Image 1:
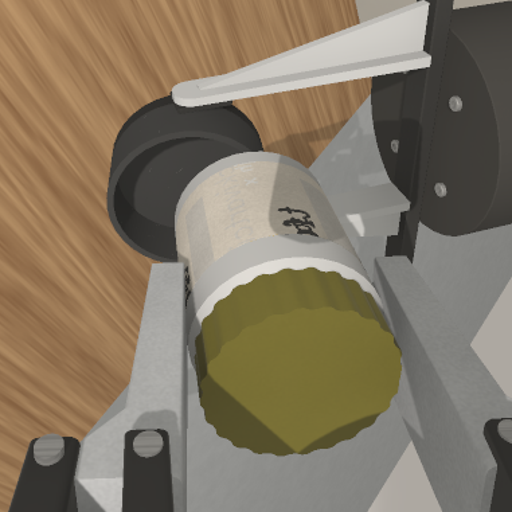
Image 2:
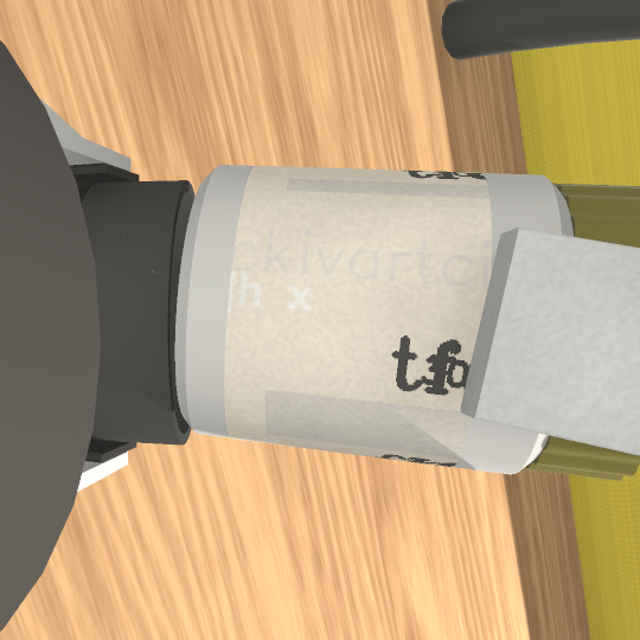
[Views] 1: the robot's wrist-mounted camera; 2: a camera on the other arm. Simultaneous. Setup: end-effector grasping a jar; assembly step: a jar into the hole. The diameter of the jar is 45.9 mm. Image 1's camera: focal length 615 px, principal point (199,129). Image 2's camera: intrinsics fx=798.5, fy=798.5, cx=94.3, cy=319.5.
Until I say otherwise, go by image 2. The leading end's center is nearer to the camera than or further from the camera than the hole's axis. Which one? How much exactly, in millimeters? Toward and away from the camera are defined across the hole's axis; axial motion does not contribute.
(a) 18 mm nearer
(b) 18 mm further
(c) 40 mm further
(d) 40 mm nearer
a

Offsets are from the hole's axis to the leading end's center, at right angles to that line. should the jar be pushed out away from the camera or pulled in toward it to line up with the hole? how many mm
pushed out away from the camera, 18 mm

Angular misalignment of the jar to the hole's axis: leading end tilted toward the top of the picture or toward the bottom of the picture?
Up

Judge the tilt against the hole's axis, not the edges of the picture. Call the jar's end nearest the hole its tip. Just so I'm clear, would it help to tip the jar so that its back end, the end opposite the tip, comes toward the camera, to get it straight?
No

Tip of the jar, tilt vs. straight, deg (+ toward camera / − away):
-3.1°

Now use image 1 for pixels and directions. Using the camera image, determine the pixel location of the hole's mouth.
(190,202)

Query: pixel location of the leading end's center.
(249,215)

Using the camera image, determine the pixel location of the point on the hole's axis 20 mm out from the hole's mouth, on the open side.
(193,246)

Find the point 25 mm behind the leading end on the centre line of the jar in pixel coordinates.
(266,268)

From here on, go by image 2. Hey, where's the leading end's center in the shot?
(200,299)

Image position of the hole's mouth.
(187,312)

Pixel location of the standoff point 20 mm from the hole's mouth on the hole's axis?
(293,314)

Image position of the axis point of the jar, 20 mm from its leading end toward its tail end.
(320,309)

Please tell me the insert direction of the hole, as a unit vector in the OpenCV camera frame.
[-0.97, -0.02, 0.24]

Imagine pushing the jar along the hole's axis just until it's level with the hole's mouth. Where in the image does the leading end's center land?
(175,299)

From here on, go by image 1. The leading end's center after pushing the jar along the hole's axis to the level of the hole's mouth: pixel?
(247,206)
